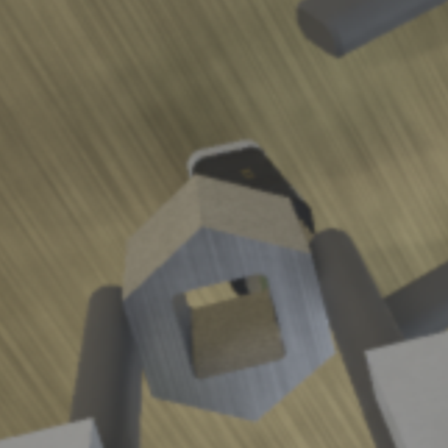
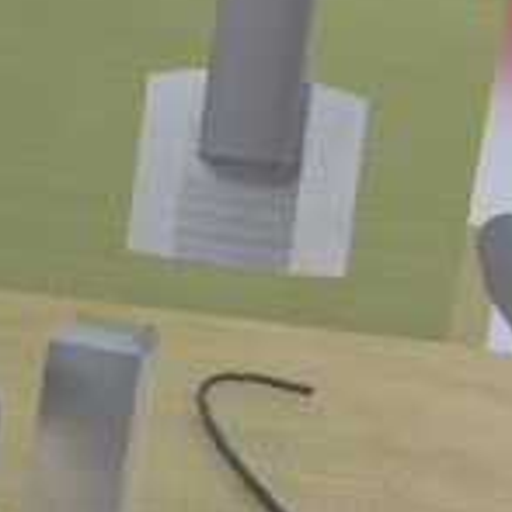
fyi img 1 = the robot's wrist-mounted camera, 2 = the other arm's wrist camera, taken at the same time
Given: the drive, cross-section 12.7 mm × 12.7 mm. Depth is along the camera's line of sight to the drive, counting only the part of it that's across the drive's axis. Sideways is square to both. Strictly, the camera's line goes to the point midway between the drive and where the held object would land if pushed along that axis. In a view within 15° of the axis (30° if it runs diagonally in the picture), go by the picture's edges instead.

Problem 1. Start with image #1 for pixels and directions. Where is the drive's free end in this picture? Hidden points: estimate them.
x=303, y=301
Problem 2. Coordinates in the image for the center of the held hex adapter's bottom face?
x=219, y=261
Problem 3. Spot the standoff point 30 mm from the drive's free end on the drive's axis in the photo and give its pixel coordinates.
x=349, y=376
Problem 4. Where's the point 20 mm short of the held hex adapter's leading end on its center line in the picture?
x=227, y=314
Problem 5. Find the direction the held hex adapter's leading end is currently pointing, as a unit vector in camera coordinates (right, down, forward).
[0.00, -0.32, 0.95]
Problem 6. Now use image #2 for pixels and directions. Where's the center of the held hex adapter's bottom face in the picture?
x=233, y=265
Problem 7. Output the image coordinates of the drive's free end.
x=107, y=324
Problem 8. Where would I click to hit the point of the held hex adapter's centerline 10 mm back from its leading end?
x=243, y=192
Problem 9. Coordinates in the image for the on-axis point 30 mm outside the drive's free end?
x=142, y=91
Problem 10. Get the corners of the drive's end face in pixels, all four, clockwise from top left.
x=57, y=323, x=78, y=311, x=155, y=325, x=139, y=337
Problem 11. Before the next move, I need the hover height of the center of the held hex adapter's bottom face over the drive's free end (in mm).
8.7 mm
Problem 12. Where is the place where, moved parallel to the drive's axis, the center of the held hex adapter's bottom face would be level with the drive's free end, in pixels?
x=224, y=327
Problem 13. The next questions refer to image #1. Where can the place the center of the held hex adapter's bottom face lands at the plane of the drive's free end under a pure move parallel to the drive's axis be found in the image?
x=212, y=245
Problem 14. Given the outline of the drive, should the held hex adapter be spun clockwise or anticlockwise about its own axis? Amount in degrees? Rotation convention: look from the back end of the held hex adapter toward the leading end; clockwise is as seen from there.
Clockwise, 4 degrees
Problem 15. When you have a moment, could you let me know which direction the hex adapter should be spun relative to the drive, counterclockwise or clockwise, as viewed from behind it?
Clockwise
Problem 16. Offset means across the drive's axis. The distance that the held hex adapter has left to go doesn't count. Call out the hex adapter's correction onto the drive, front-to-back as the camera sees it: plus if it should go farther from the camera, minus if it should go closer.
+16.5 mm
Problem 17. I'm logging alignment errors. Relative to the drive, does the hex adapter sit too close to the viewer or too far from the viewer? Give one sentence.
It sits too close to the viewer.
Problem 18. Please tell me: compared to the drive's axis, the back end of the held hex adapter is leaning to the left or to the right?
Left
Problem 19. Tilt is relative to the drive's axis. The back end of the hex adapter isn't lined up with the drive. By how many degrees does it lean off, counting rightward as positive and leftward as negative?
-5°
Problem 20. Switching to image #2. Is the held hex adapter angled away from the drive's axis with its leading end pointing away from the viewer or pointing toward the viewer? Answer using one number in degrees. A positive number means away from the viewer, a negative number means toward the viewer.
-5
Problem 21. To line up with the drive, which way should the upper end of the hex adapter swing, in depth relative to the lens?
Toward the lens
